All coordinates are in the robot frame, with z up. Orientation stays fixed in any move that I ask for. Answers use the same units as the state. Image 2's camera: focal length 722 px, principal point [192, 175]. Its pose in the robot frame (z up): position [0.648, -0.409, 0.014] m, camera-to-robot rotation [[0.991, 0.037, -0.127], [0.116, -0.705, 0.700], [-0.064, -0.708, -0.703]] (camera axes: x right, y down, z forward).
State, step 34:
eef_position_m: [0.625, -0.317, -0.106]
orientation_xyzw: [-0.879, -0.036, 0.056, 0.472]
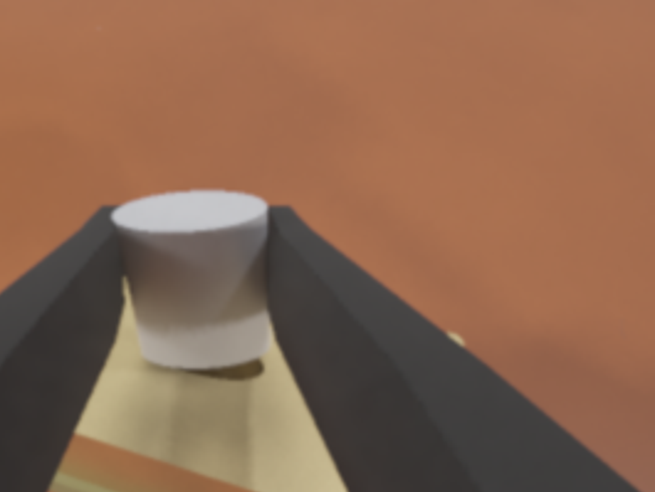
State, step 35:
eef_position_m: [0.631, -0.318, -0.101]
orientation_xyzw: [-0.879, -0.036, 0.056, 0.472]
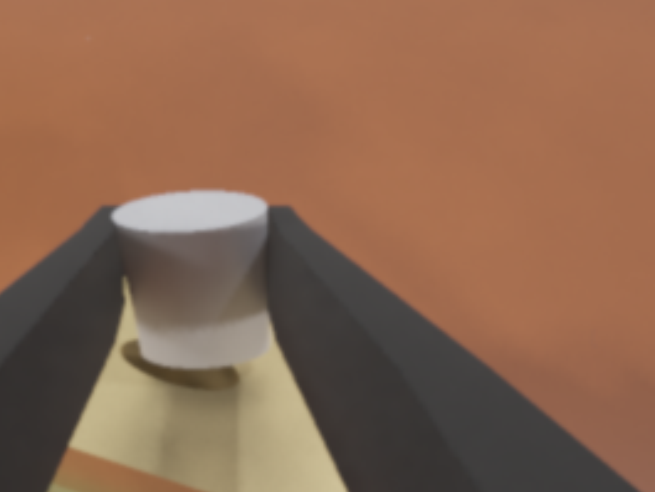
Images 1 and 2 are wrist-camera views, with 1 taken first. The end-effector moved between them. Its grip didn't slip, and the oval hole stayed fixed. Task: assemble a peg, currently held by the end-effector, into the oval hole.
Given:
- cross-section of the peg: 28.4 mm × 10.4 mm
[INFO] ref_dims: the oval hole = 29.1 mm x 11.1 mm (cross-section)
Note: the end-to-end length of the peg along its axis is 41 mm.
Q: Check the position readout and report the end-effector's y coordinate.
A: -0.318 m
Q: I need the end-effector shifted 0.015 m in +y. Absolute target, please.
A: [0.631, -0.303, -0.101]
